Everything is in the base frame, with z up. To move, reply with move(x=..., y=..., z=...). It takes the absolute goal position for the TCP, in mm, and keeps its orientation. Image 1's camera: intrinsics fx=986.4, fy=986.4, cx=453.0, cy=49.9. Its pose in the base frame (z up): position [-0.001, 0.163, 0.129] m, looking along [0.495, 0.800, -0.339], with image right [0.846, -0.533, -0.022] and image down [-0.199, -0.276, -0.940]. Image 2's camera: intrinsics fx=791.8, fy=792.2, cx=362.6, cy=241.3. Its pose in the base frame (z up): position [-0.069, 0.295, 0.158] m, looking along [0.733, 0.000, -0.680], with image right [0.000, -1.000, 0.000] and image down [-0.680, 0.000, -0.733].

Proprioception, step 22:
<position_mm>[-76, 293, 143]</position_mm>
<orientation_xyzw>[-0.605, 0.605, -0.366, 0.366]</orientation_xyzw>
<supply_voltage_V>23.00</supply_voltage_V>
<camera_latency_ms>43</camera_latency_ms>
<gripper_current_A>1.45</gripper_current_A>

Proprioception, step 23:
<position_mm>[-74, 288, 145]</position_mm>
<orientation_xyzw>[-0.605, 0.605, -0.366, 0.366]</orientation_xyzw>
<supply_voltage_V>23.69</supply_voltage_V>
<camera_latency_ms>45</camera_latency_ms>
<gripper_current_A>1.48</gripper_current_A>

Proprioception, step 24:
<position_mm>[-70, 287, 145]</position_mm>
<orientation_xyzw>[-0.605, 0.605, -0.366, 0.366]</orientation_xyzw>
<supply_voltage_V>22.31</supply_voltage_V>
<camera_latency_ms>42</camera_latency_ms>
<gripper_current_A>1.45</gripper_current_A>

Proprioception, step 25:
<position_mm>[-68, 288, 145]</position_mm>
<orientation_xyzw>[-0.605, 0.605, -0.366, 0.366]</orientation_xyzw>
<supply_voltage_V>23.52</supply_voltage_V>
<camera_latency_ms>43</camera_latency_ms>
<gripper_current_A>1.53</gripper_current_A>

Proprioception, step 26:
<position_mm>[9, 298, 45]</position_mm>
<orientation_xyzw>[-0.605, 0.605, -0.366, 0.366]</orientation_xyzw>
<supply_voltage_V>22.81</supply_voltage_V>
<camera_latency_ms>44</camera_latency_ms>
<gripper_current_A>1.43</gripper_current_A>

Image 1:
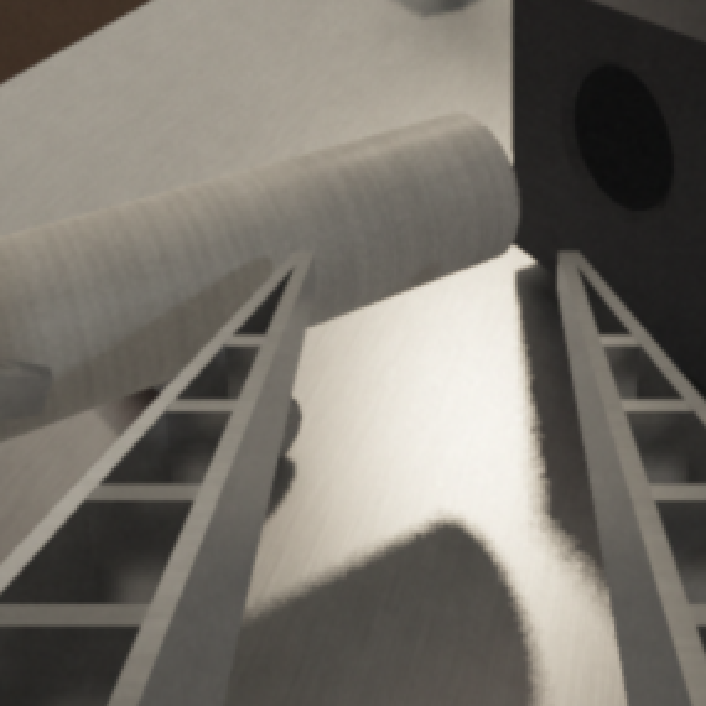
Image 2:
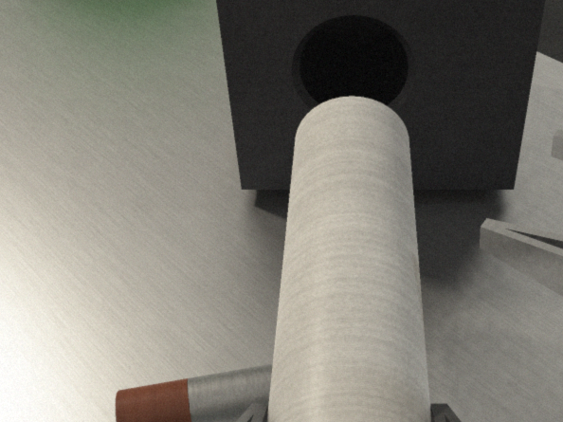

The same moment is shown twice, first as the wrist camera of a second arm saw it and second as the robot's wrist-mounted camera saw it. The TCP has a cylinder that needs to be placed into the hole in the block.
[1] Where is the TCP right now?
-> [9, 298, 45]
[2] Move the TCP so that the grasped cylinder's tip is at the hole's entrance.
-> move(x=40, y=298, z=45)
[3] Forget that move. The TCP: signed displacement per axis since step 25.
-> [77, 10, -100]
